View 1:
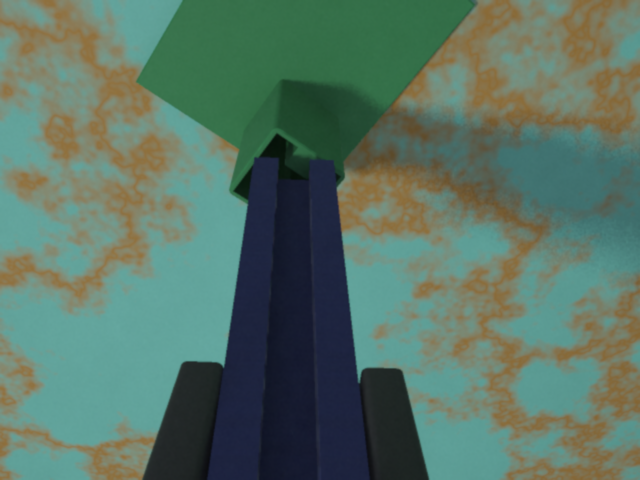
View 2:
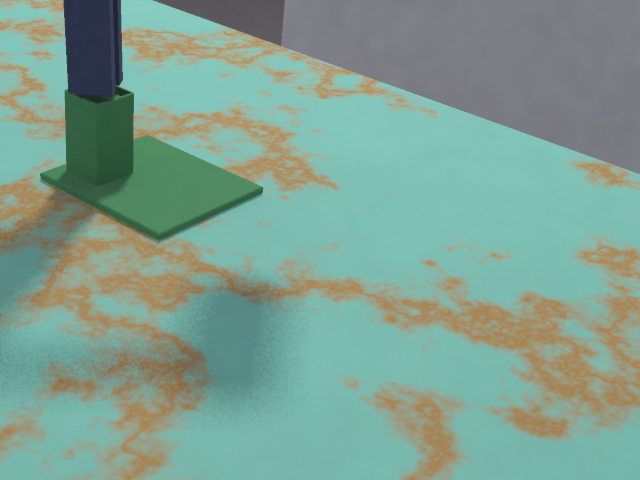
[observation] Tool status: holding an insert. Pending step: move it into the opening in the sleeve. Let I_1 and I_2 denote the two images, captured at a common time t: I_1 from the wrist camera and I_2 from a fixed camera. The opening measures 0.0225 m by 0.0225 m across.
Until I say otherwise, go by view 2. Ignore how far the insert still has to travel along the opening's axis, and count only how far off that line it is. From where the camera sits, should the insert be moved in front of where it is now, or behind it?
behind
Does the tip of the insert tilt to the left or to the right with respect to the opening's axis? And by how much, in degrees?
2° right
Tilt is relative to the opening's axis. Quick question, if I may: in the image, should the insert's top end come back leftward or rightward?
It should come back 2° rightward.
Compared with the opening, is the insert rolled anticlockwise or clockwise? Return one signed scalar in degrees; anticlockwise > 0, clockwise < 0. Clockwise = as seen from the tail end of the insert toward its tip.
34
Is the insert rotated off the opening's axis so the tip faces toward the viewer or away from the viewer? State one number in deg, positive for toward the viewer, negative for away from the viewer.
-1
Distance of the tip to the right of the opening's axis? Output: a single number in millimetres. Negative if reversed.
-2
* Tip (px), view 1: (293, 191)
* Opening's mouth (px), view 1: (286, 183)
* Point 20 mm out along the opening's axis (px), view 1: (284, 219)
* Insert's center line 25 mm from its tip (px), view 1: (292, 241)
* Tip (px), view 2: (96, 87)
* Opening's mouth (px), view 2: (99, 91)
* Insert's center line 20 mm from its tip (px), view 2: (94, 49)
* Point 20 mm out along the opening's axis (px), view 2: (99, 53)
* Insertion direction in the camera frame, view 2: [-0.09, 0.87, 0.49]
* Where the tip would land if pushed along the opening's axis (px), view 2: (96, 92)
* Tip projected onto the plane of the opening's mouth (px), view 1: (293, 187)
